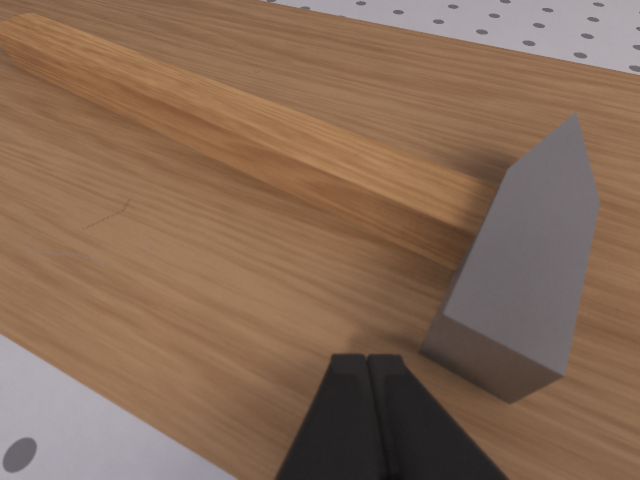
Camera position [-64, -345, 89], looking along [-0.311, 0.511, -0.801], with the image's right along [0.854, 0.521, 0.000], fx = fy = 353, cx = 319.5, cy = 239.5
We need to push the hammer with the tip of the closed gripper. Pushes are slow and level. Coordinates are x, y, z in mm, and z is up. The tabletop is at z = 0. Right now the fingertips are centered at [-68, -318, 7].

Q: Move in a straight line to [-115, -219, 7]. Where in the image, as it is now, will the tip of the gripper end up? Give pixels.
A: [373, 98]

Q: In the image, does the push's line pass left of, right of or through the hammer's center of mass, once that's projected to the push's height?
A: Left of it

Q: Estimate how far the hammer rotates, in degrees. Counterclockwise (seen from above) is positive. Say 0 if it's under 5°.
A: -38

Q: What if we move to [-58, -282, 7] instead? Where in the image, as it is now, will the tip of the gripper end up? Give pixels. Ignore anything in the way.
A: [459, 269]
